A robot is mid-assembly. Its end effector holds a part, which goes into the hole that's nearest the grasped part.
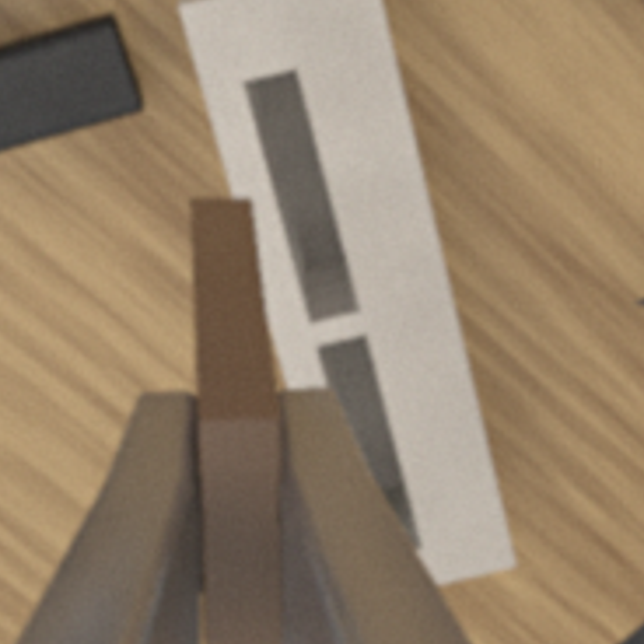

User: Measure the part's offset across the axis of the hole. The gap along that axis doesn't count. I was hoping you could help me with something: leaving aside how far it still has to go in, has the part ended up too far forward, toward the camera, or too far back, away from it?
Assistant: back

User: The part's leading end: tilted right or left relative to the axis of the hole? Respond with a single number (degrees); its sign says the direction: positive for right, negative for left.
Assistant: -2.5

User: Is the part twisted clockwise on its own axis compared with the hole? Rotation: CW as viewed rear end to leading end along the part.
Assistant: yes

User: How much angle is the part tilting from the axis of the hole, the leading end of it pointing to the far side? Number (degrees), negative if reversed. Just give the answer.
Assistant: -1.6
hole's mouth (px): (303, 200)
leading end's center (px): (223, 344)
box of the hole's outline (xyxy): [242, 68, 360, 324]
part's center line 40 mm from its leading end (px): (239, 551)
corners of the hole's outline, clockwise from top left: (242, 81), (296, 68), (360, 311), (309, 324)
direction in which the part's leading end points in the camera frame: [-0.11, -0.40, 0.91]
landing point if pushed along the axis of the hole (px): (227, 210)
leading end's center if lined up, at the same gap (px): (315, 331)
